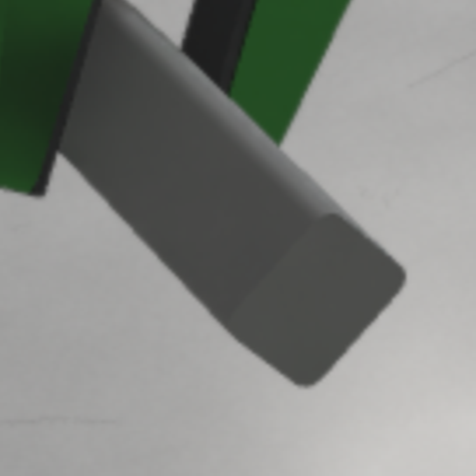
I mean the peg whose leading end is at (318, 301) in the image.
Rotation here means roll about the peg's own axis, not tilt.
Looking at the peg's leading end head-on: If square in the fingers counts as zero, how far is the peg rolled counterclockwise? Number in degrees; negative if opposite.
-16
